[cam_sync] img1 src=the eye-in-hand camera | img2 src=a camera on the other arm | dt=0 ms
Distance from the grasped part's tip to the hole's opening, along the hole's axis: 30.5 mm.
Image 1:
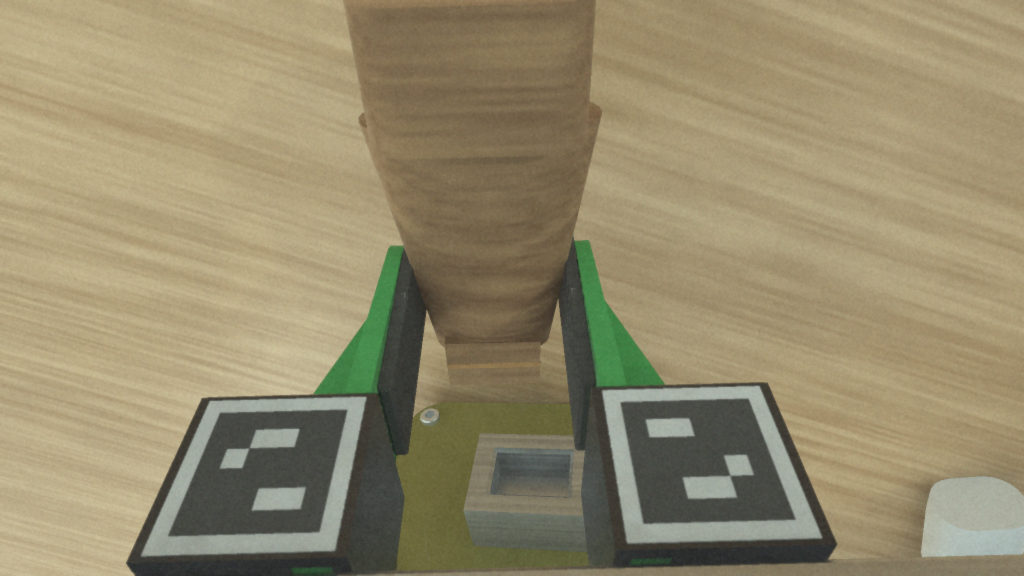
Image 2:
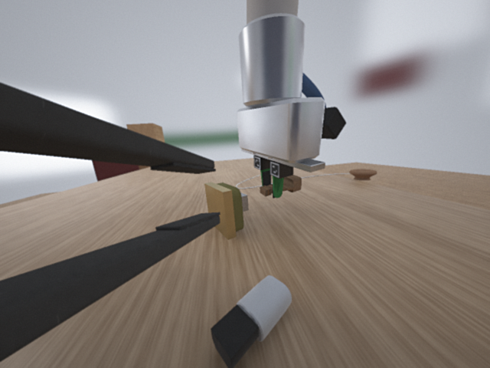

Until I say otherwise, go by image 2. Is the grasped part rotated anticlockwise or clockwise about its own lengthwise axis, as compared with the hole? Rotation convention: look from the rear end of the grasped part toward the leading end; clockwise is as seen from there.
Anticlockwise

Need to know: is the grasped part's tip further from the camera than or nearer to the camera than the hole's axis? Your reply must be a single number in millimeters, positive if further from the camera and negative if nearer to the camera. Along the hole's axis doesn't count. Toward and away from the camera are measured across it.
0.8

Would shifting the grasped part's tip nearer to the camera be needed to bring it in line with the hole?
Yes

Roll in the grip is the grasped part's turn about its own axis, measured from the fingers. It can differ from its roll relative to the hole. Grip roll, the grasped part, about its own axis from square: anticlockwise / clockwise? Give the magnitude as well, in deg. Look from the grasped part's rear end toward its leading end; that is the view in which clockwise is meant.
0.0°

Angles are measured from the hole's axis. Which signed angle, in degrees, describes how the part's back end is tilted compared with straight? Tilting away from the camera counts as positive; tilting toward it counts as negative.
-7.2°

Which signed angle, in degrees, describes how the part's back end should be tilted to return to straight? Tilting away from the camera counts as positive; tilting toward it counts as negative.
+7.2°

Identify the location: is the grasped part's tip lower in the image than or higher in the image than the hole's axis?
Higher

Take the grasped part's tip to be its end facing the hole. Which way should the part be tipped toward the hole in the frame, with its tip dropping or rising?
rising

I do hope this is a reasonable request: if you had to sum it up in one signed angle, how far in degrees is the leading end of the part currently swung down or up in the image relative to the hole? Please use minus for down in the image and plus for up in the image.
-1.5°
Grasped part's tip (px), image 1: (495, 364)
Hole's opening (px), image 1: (530, 471)
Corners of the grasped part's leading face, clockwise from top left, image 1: (455, 346), (535, 344), (537, 382), (452, 385)
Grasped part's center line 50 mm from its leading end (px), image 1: (475, 26)
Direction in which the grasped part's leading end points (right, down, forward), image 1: [0.02, 0.75, 0.66]
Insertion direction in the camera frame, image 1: [0.12, 0.80, 0.59]
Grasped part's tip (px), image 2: (262, 191)
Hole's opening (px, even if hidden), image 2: (242, 200)
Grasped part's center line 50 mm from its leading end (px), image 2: (293, 182)
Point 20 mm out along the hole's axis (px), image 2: (256, 196)
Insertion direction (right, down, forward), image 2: [-0.84, 0.18, -0.51]
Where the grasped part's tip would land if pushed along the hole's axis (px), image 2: (241, 197)
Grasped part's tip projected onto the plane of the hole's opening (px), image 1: (517, 485)
